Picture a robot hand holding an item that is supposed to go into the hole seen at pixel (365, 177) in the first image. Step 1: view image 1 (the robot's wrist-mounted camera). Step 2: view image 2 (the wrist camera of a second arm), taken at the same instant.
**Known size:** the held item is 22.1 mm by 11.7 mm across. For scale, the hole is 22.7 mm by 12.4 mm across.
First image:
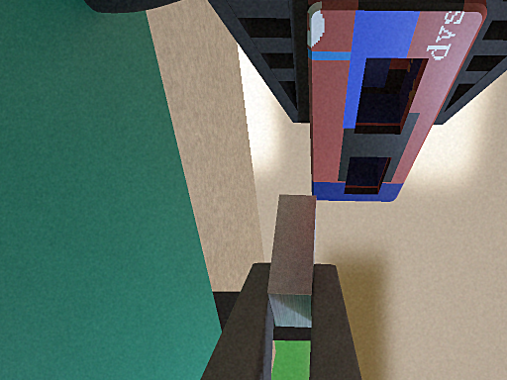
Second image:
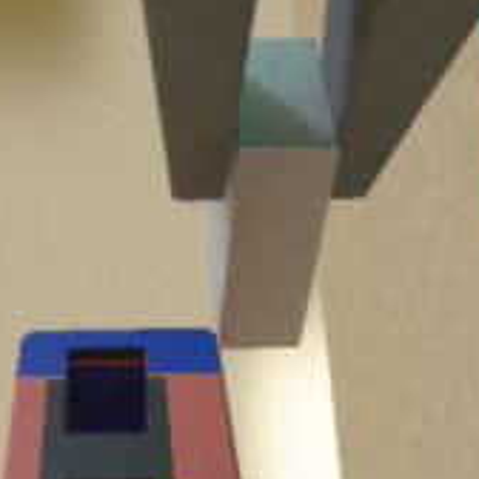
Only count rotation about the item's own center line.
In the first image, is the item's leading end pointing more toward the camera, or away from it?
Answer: Away
